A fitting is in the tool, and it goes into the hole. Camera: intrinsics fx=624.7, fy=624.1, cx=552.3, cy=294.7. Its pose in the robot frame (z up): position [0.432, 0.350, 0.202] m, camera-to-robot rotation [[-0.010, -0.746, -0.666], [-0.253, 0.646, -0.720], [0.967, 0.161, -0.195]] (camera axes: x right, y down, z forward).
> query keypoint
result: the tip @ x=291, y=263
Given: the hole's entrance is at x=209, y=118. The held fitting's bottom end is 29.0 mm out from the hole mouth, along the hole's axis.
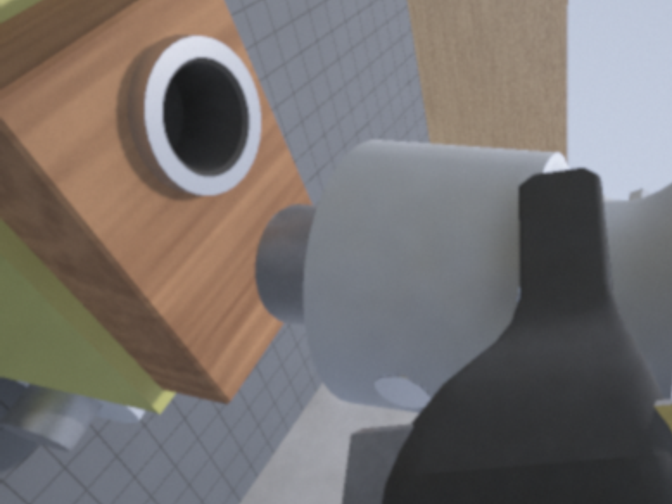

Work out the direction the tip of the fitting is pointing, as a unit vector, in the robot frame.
[-0.02, 0.06, -1.00]
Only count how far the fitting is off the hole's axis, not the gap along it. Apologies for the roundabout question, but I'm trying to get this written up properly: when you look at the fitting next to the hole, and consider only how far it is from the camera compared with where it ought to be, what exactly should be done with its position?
Move it farther from the camera
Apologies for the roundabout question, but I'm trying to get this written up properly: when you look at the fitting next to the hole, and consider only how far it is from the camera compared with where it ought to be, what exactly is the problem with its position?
It's too close to the camera
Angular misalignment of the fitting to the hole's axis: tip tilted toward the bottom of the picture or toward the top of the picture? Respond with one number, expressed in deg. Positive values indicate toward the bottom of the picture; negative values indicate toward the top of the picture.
3
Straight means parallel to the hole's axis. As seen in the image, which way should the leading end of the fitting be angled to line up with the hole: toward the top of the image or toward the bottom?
top
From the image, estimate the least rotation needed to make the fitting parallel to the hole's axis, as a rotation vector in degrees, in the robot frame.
[-3, -1, 0]
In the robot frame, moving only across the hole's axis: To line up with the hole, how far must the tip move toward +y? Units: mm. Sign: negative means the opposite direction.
-24.0
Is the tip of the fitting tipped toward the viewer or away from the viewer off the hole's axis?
toward
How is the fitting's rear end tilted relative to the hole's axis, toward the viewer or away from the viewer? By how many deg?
away, 2 degrees
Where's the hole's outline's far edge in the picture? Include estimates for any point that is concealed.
x=246, y=128
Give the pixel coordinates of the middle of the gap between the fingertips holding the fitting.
x=580, y=265
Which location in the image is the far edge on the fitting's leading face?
x=321, y=262
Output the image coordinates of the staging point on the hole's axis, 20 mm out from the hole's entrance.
x=302, y=130
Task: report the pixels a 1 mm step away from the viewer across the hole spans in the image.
4.0
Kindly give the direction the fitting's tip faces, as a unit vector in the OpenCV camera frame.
[-0.98, -0.11, 0.17]
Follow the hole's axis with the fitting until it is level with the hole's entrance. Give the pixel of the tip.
x=145, y=238
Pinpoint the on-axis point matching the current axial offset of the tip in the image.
x=346, y=135
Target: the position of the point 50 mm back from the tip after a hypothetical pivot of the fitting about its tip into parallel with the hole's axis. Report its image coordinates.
x=583, y=313
